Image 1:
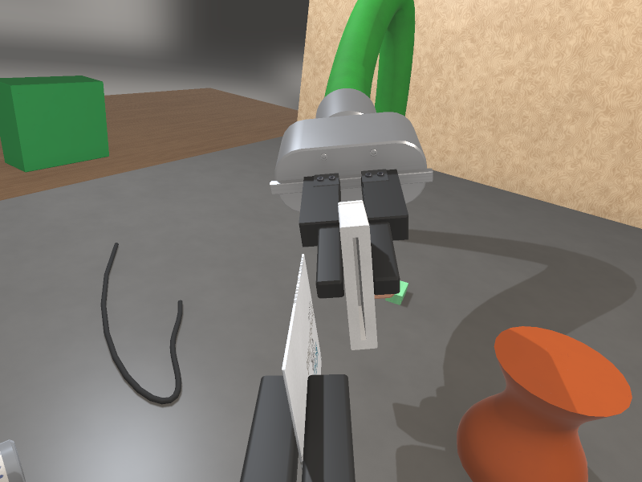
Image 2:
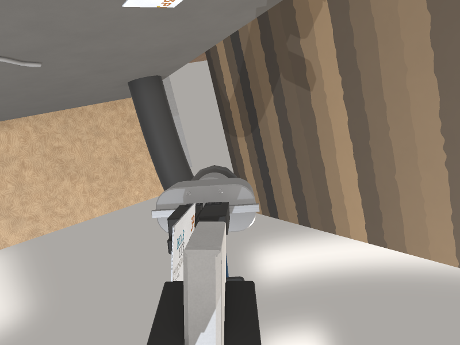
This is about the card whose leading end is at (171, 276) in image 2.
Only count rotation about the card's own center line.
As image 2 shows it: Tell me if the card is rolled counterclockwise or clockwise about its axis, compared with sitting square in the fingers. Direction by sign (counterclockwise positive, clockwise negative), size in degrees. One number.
-6
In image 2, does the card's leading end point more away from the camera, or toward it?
Toward
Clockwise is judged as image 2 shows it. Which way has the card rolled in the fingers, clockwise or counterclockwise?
Clockwise
